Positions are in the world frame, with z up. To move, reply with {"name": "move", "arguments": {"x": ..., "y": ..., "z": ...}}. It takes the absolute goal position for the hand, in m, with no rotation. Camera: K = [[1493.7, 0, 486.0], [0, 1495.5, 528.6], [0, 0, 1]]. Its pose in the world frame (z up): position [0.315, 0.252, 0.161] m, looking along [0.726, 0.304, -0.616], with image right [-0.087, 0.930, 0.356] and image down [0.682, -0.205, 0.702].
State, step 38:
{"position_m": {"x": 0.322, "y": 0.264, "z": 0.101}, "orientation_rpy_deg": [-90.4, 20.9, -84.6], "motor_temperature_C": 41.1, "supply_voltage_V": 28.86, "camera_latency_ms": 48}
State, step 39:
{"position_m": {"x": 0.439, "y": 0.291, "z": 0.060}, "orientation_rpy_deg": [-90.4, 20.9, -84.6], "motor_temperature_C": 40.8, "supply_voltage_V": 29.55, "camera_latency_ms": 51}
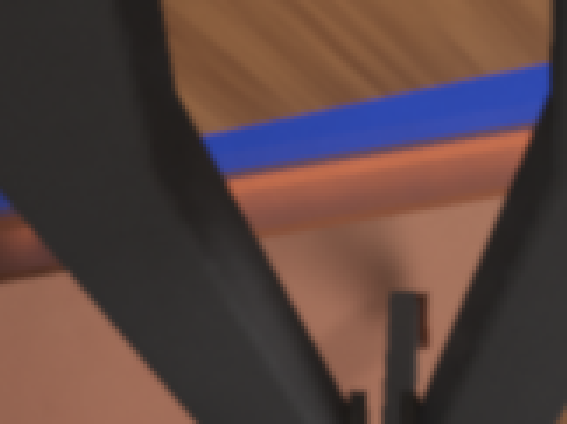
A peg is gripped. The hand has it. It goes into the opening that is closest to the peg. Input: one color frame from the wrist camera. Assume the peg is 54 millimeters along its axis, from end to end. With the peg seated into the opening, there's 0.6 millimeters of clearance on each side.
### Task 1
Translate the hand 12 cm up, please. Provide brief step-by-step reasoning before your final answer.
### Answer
Now at {"x": 0.439, "y": 0.291, "z": 0.060}
Move by {"x": 0.000, "y": 0.000, "z": 0.120}
x: 0.439 + 0.000 = 0.439
y: 0.291 + 0.000 = 0.291
z: 0.060 + 0.120 = 0.180
=> {"name": "move", "arguments": {"x": 0.439, "y": 0.291, "z": 0.180}}
